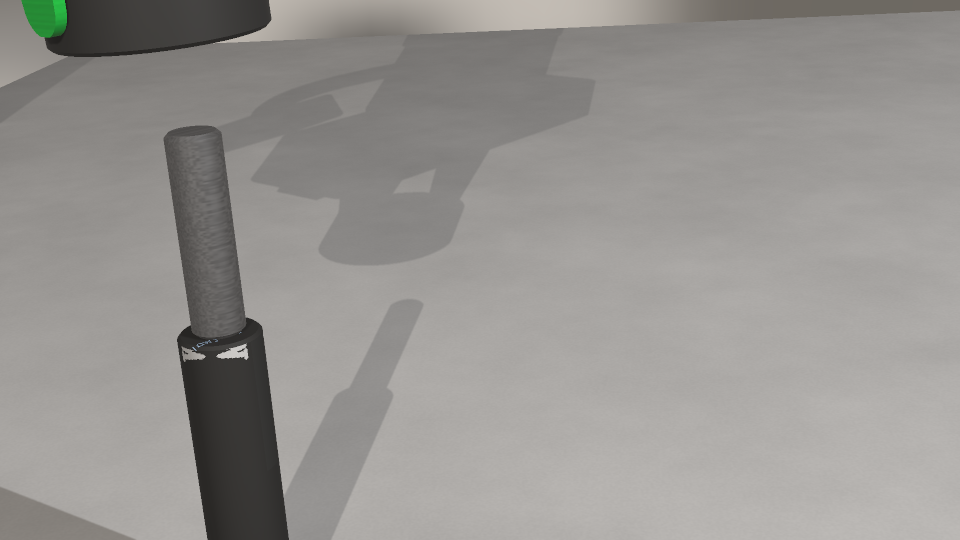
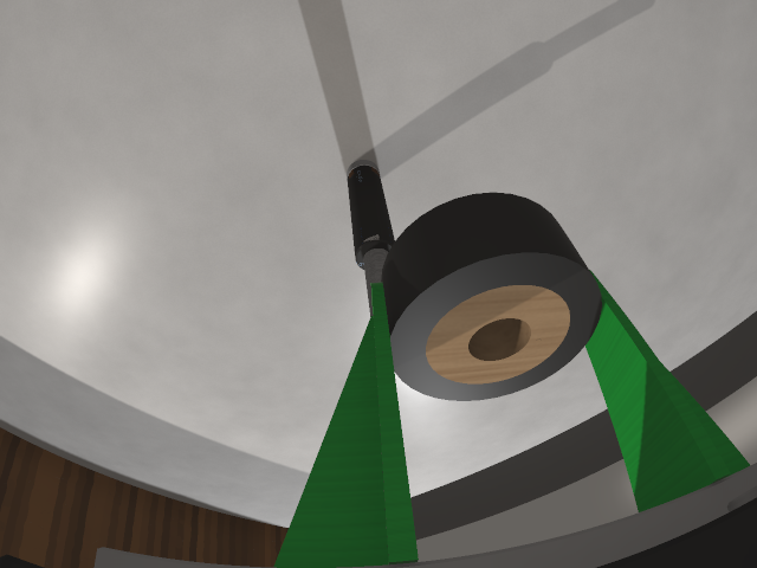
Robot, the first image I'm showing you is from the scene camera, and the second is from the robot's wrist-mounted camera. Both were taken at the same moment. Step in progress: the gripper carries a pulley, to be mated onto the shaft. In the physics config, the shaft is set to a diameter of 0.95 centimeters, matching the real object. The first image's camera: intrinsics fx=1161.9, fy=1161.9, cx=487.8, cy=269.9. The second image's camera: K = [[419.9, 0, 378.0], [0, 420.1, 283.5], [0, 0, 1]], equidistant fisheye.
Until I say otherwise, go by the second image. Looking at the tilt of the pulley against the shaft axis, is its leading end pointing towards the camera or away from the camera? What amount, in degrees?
2 deg away
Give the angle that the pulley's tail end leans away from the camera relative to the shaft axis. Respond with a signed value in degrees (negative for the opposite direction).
-2
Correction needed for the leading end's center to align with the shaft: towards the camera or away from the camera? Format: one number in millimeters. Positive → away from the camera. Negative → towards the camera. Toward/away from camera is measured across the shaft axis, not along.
27.8
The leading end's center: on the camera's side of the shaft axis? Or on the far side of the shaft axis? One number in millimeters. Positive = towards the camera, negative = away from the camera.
27.8
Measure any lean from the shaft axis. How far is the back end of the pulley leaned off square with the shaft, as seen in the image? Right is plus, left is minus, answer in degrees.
-2°
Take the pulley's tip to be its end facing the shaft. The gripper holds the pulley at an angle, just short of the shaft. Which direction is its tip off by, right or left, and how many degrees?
Right, 2 degrees
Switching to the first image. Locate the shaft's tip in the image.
(191, 130)
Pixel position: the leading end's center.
(162, 35)
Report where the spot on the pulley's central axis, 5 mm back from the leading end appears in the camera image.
(157, 9)
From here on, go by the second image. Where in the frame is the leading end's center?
(476, 274)
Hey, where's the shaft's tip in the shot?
(390, 338)
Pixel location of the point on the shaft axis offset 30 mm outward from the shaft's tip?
(405, 432)
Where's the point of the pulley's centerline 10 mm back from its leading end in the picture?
(488, 306)
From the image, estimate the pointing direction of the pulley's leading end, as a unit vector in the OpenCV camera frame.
[-0.07, -0.67, 0.74]
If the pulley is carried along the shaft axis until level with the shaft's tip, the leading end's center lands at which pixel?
(463, 243)
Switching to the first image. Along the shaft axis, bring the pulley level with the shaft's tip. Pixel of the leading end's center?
(170, 92)
